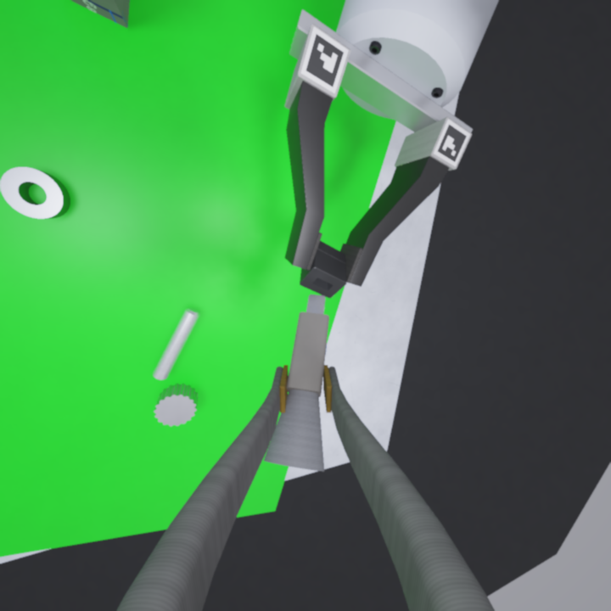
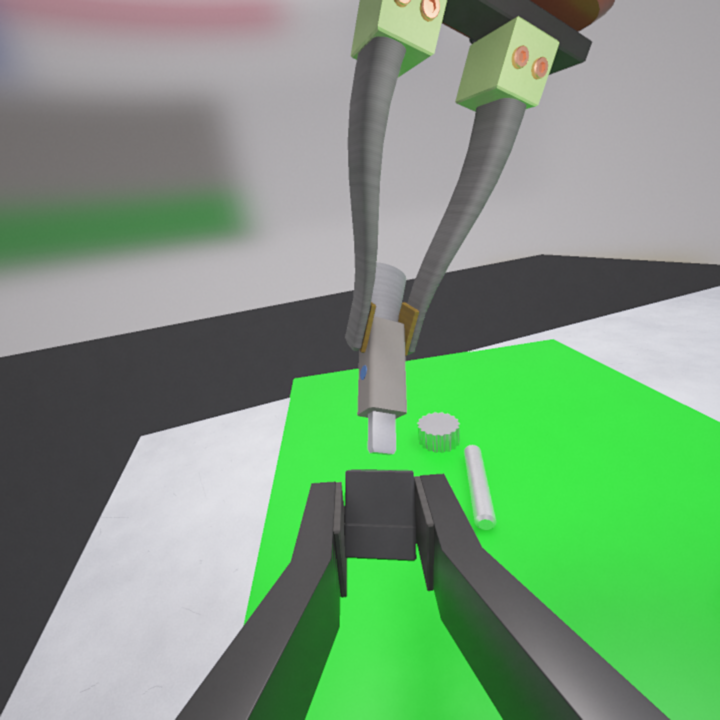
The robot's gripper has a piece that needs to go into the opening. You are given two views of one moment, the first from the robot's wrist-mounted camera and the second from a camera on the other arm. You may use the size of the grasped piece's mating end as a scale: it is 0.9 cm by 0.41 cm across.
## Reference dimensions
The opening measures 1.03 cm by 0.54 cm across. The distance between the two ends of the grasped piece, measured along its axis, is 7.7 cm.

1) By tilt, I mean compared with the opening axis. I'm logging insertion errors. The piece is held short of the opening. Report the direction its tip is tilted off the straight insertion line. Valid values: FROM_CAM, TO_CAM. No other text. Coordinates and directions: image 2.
TO_CAM
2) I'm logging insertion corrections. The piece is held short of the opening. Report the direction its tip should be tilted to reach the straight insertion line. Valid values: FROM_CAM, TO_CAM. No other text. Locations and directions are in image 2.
FROM_CAM
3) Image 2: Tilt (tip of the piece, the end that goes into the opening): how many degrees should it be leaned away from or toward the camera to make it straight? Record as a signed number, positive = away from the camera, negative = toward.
9°
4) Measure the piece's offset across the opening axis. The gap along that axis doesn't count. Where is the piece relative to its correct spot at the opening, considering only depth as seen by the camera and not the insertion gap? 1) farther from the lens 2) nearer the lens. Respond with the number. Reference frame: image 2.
1
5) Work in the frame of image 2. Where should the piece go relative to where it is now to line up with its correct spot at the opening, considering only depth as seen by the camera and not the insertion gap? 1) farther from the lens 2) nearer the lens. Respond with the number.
2
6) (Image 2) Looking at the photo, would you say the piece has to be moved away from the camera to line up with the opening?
No
